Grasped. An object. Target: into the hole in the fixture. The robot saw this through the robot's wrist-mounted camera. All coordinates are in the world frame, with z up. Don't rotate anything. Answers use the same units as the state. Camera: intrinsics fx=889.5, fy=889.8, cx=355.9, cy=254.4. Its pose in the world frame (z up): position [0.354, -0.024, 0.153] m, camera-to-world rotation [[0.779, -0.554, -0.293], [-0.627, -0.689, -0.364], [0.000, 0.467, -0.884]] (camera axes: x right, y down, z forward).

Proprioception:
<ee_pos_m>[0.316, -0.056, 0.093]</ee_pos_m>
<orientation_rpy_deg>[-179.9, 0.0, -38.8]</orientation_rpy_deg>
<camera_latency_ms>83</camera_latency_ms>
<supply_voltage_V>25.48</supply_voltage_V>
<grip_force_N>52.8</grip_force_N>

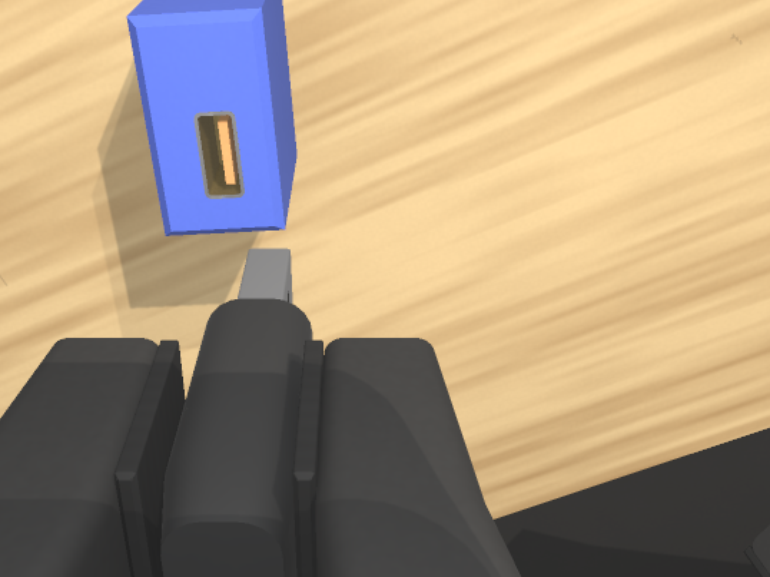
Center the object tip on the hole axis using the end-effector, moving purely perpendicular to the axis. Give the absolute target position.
[0.309, -0.048, 0.093]
